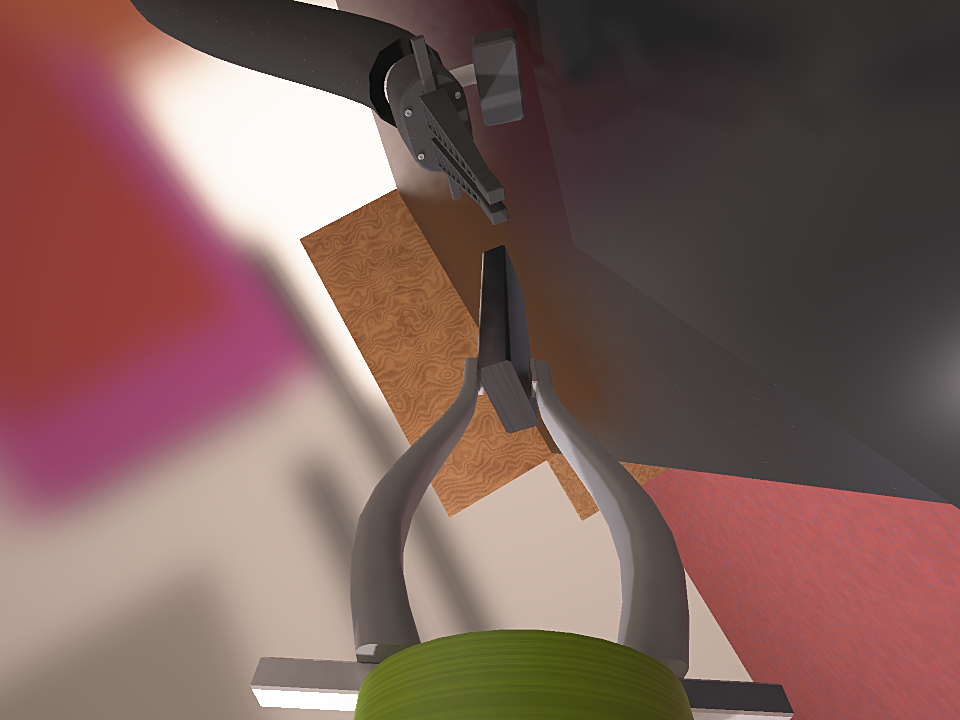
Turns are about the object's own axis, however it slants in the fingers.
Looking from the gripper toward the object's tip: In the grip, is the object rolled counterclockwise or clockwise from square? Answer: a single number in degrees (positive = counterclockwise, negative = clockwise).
25
